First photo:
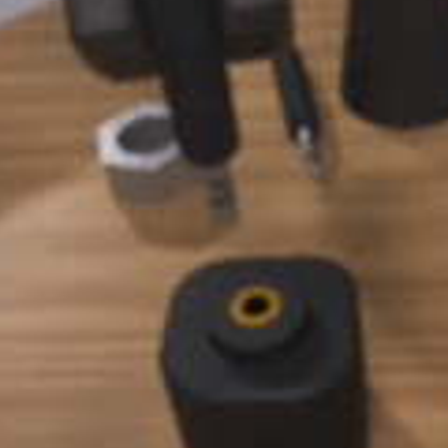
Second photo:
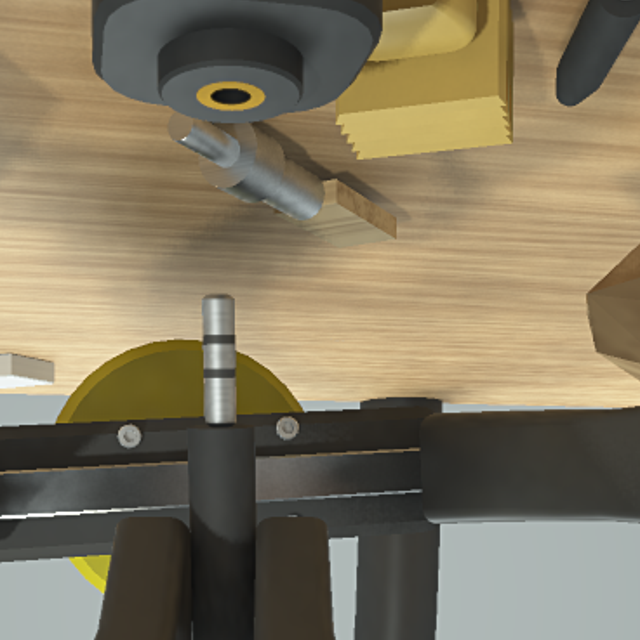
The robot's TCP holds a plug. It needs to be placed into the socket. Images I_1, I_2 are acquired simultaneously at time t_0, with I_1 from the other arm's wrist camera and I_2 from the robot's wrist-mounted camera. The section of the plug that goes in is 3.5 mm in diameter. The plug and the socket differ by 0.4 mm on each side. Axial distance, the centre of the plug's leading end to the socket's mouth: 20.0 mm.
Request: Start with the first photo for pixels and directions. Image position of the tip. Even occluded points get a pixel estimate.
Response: [224, 213]
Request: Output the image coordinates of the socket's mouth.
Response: [255, 305]
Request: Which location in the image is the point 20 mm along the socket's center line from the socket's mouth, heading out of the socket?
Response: [235, 204]
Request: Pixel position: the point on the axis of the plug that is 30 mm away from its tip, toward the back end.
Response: [188, 47]
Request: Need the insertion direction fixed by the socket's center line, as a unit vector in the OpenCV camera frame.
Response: [0.06, 0.76, 0.65]
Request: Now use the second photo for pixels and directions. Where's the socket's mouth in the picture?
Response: [230, 96]
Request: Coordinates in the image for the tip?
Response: [218, 294]
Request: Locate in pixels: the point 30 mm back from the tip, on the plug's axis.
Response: [224, 568]
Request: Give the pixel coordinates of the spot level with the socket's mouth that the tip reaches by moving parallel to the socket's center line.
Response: [216, 102]
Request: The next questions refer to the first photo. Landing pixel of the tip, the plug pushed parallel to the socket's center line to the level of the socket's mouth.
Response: [245, 316]
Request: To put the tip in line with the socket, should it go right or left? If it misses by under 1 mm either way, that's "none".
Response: right
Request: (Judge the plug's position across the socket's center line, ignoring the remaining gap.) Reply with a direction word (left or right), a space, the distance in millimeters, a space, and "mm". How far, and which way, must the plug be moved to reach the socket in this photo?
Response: right 2 mm
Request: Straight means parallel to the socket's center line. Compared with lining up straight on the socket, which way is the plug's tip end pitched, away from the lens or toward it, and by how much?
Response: Away from the lens, 10°
